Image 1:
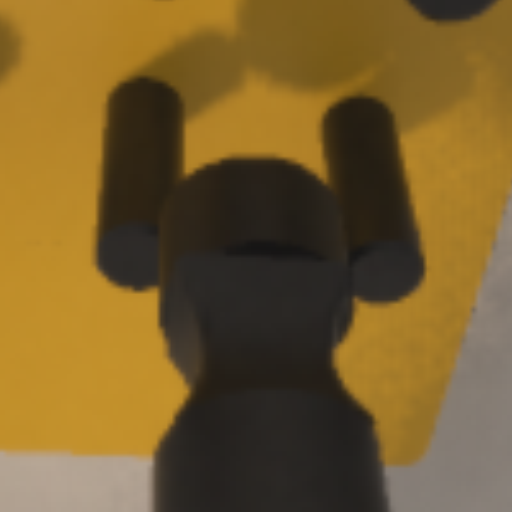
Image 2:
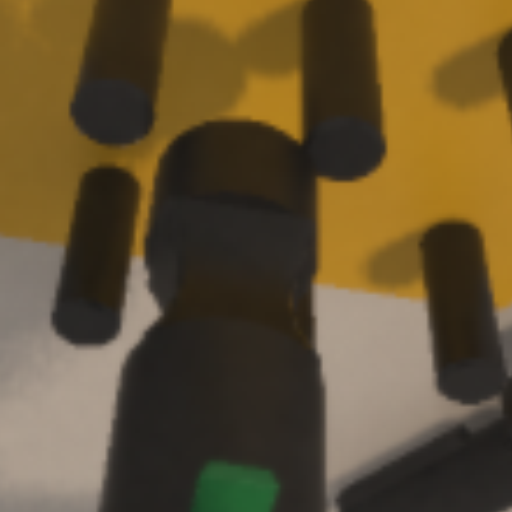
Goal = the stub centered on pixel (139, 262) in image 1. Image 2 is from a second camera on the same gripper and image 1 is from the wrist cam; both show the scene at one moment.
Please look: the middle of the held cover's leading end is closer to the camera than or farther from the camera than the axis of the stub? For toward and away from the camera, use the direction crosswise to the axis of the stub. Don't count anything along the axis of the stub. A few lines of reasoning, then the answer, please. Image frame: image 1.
Image 1: leading end at x=251, y=225, stub at x=139, y=262
Image 2: leading end at x=236, y=183, stub at x=343, y=154
Let g be the gap along the axis, d the offset away from image 1's camera, and s the offset to the right in image 1
s ≈ 12.0 mm
In image 1 it looks -4.4 mm out along the axis: 0.66 g + 0.75 d - 0.05 s = -4.4
In image 2 it looks 2.7 mm out along the axis: 0.63 g - 0.76 d - 0.14 s = 2.7
Solving: g = 0.4 mm, d = -5.4 mm
=> Closer
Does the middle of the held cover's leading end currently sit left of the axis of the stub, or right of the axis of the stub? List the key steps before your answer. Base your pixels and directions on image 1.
Leading end at x=251, y=225, stub at x=139, y=262
Gap along the axis ≈ 0.4 mm
Pushed straight on, it lands at x=250, y=223
Its miss has a component of 112.1 px right
Scale that way ≈ 9.34 px/mm
Offset = 112.1 / 9.34 = 12.0 mm
=> Right
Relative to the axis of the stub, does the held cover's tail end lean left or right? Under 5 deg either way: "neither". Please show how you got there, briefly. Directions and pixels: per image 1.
Leading end at x=251, y=225
30 mm back along its center line: x=266, y=446
If it were straight, that would be at x=263, y=441
The difference has a component of 2.7 px right
At about 11.22 px/mm, that's 2.7 / 11.22 = 0.2 mm
Its tail end leans asin(0.2 / 30) = 0° that way
=> neither
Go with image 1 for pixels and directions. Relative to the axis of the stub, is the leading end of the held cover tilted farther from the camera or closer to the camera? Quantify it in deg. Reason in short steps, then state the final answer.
Leading end at x=251, y=225
30 mm back along its center line: x=266, y=446
If it were straight, that would be at x=263, y=441
The difference has a component of 5.6 px farther from the camera
At about 7.36 px/mm, that's 5.6 / 7.36 = 0.8 mm
Its tail end leans asin(0.8 / 30) = 2° that way, so its leading end points closer to the camera
=> Closer, 2 deg
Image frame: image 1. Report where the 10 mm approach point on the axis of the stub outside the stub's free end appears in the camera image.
x=136, y=326
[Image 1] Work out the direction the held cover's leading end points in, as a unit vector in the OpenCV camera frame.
[-0.08, -0.70, 0.71]
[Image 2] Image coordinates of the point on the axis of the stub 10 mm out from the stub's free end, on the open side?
x=346, y=212
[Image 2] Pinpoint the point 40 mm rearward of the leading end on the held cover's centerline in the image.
x=217, y=455
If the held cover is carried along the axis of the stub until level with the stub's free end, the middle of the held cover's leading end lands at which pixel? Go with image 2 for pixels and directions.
x=236, y=180
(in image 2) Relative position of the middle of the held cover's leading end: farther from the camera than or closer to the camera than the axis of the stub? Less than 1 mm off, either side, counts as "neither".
Farther
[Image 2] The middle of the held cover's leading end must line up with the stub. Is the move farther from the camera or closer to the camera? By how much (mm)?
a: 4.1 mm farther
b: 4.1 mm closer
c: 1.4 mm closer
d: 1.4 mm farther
b
